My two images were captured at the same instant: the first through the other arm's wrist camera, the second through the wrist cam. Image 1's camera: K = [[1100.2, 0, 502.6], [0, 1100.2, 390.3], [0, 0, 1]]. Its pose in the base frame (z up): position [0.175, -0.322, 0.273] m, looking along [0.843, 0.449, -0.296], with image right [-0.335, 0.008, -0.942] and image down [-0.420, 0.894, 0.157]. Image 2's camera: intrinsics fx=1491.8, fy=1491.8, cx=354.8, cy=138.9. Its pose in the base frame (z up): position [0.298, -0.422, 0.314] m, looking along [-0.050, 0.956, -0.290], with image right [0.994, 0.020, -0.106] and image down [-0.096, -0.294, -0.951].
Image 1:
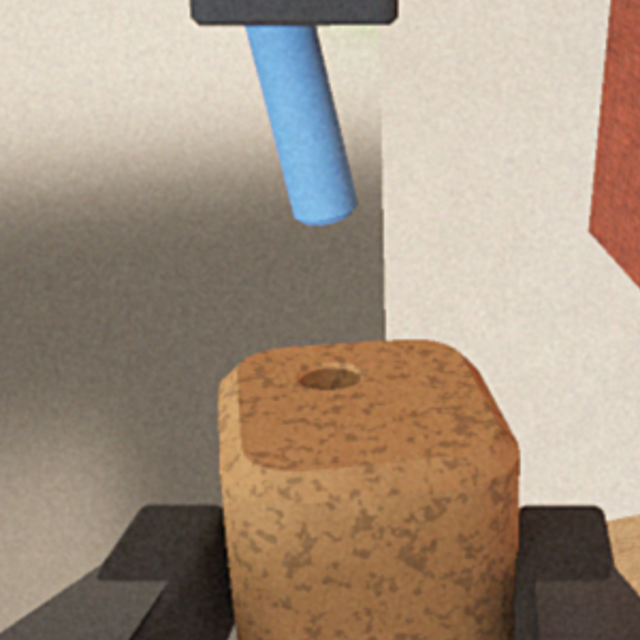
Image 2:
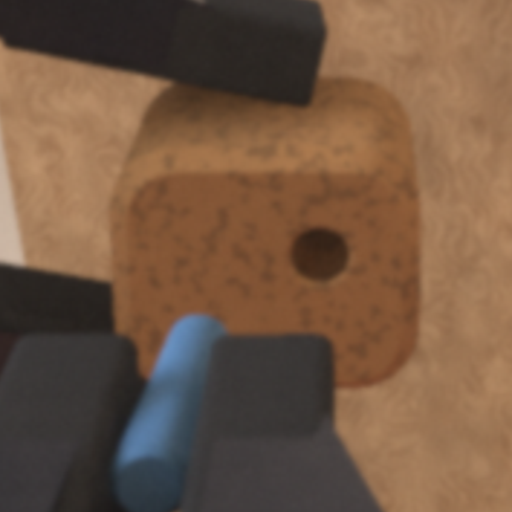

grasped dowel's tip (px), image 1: (328, 216)
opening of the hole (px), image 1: (329, 375)
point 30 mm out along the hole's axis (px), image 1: (315, 98)
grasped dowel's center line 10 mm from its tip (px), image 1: (301, 110)
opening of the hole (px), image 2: (319, 256)
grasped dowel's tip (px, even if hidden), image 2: (199, 343)
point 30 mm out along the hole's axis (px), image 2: (313, 388)
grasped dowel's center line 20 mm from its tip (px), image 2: (176, 409)
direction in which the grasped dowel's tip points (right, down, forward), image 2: [0.00, -0.14, 0.99]
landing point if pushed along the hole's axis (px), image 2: (218, 255)
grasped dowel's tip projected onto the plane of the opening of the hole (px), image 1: (338, 420)

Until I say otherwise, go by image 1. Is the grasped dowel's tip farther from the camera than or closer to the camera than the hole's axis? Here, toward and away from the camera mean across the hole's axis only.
closer

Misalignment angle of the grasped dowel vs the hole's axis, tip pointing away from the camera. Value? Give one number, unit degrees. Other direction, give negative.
1

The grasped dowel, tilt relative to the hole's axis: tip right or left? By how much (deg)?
11° right

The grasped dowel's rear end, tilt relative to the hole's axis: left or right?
left
